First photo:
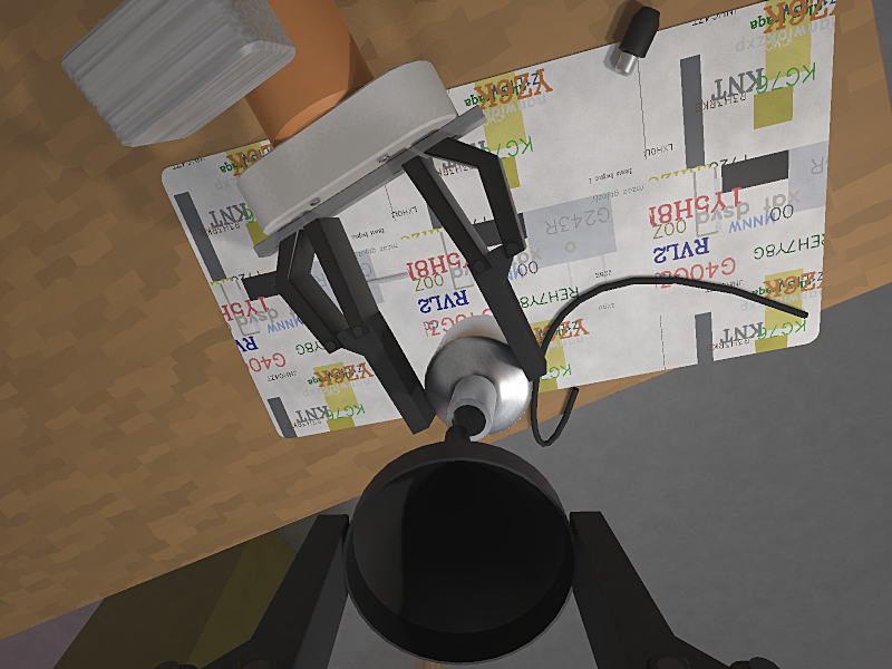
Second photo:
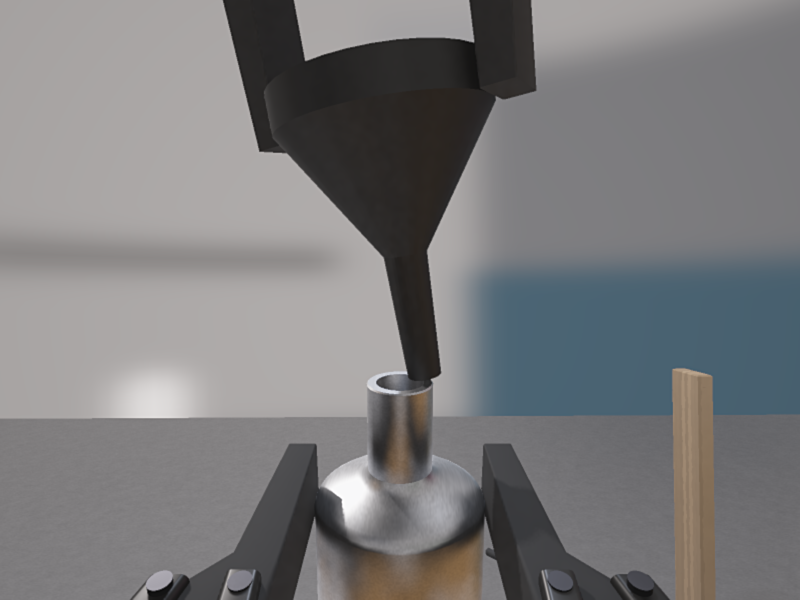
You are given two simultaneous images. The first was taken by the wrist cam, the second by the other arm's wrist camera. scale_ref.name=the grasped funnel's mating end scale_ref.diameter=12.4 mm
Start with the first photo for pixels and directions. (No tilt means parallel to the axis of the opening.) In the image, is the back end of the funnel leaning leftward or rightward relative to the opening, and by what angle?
Rightward, 7°
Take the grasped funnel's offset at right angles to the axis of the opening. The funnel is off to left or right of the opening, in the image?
Left
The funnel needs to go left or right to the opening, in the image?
Right
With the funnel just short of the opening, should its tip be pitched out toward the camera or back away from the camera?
Out toward the camera
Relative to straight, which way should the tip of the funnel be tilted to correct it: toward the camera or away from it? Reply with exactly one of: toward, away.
toward
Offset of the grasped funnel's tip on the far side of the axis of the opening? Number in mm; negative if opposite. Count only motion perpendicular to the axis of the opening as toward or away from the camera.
+7.6
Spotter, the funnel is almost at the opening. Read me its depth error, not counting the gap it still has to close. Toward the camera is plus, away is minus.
-7.6 mm
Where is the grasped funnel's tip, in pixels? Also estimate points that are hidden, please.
(457, 436)
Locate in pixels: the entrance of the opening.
(468, 420)
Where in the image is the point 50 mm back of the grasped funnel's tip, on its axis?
(458, 501)
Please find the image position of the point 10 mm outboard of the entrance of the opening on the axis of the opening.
(465, 432)
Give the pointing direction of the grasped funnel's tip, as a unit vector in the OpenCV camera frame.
[0.01, -0.21, 0.98]
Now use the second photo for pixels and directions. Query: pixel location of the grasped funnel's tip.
(424, 374)
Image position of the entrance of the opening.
(400, 381)
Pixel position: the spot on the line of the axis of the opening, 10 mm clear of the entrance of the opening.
(400, 348)
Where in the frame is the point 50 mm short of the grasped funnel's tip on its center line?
(397, 202)
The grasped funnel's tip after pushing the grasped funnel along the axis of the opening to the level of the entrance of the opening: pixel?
(424, 377)
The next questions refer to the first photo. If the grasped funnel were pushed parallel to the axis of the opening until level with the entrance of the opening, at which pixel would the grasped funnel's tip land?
(457, 435)
